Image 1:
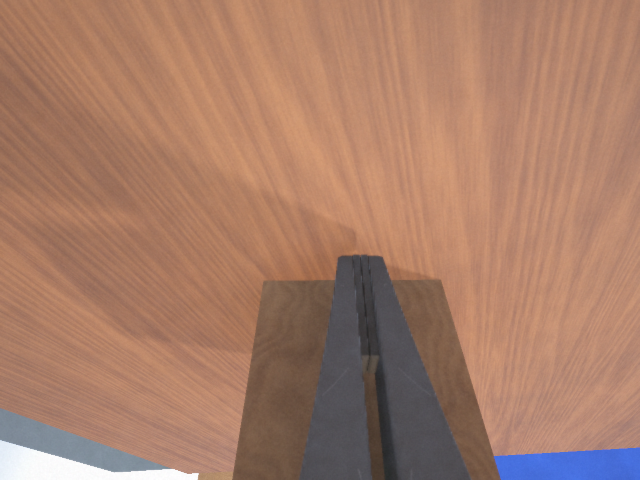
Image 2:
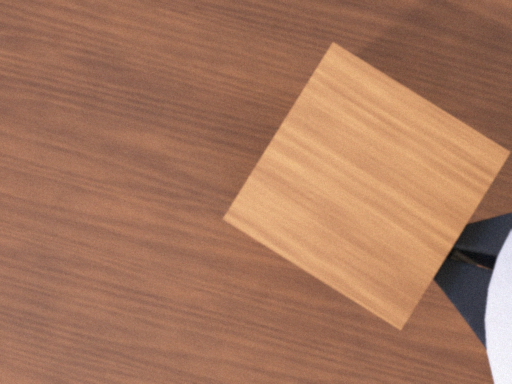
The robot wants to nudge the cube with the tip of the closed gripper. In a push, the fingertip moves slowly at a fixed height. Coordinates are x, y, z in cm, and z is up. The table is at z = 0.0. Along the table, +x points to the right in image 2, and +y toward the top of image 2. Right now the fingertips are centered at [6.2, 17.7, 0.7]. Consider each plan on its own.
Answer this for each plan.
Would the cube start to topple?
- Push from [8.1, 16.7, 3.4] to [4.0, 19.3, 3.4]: No
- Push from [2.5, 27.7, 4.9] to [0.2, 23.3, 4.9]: No
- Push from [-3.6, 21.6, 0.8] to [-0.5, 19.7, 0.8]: No
